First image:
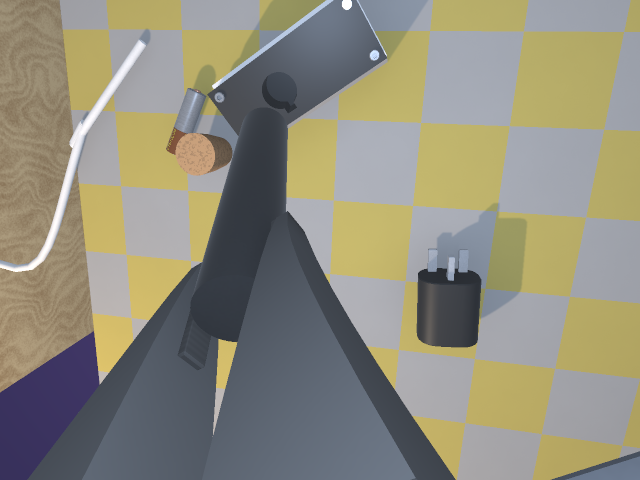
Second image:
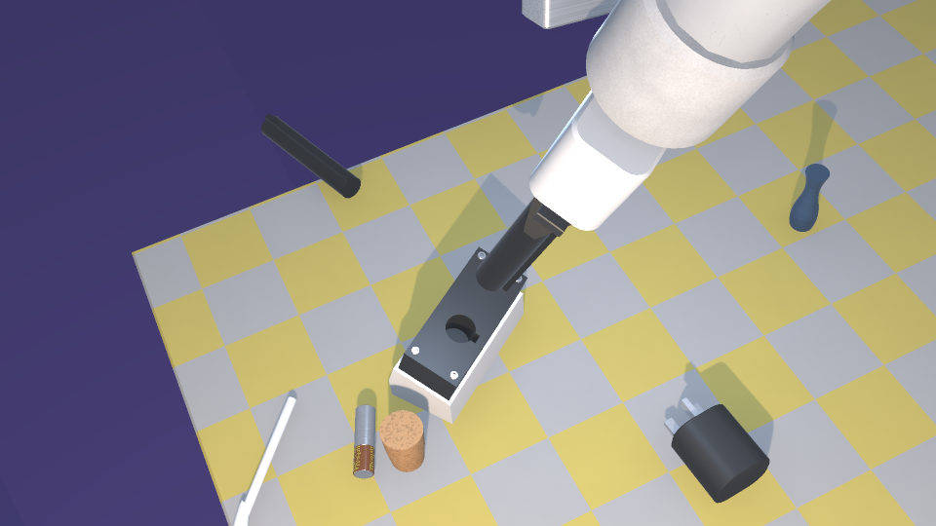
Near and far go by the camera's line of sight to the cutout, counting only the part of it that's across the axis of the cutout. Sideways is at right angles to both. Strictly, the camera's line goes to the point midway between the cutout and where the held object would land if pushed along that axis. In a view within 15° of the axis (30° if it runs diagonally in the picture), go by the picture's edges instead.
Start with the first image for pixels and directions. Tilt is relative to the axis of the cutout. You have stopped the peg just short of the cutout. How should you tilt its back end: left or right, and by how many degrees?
Left, 4°
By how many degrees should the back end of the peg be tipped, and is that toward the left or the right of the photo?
4°, toward the left.
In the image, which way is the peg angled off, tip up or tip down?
Tip up
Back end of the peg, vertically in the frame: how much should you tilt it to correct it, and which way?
6°, up
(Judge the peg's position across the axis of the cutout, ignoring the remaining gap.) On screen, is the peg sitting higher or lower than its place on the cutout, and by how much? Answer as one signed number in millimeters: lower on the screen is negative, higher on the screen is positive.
-2.6 mm
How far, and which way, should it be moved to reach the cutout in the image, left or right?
1.4 mm left
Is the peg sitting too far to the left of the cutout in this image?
No
